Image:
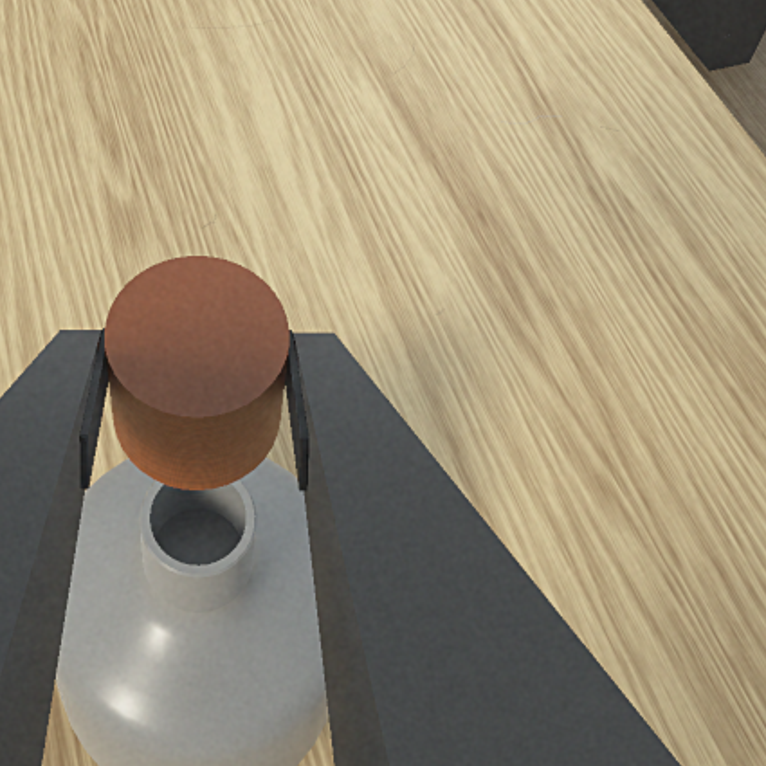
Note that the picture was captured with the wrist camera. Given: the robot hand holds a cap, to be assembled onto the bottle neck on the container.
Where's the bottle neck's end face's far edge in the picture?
[197, 463]
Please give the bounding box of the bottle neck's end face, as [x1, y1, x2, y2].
[141, 463, 254, 574]
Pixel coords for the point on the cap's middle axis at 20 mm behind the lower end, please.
[196, 338]
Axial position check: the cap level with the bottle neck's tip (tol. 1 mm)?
No
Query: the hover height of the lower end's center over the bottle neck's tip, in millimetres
38.3 mm
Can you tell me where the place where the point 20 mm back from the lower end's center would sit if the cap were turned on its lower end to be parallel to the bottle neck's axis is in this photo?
[196, 338]
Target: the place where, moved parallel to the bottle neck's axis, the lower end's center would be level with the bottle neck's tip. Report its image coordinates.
[197, 518]
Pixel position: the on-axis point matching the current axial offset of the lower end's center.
[198, 408]
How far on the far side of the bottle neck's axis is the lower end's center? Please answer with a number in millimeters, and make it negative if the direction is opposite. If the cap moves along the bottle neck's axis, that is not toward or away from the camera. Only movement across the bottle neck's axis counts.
-0.2
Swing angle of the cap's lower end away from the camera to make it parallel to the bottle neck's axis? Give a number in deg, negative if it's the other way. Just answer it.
0.0
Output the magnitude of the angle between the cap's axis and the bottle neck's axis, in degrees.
0.0°
